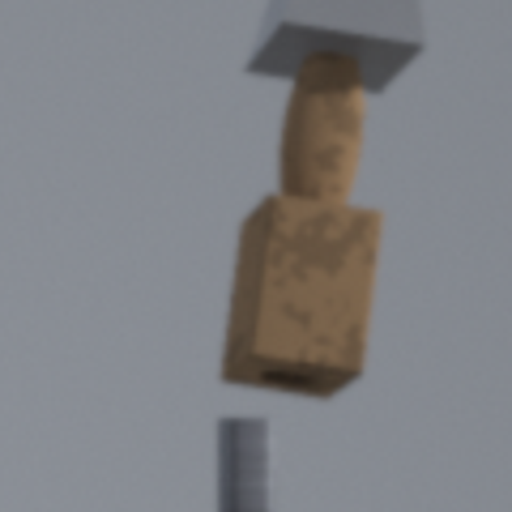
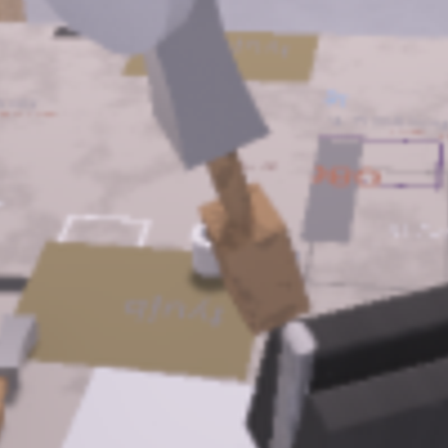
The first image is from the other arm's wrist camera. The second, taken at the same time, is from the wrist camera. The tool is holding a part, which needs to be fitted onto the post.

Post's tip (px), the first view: (246, 418)
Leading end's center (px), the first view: (289, 379)
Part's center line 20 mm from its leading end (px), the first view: (317, 169)
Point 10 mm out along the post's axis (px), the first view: (246, 304)
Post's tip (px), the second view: (299, 337)
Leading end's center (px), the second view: (268, 300)
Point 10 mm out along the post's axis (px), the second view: (304, 290)
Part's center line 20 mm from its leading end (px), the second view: (232, 189)
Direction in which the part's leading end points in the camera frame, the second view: [0.27, 0.76, 0.59]
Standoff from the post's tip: 0.0034 m
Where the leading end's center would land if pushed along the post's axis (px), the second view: (267, 316)
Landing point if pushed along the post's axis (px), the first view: (289, 417)
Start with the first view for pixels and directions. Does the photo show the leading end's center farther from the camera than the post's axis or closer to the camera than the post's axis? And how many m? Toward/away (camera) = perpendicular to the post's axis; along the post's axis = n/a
0.0039 m farther
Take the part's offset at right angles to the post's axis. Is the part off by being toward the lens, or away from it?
Away from the lens, 3.9 mm.
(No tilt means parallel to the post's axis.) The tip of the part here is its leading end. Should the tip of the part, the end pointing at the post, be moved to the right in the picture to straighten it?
Yes
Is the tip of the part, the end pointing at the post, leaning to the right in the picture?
No
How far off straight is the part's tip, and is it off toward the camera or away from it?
16°, toward the camera
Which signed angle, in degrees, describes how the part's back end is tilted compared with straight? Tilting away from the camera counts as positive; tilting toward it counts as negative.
+16°
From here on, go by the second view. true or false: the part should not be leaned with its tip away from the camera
false
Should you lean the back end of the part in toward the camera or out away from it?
toward
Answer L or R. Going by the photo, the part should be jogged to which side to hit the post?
R
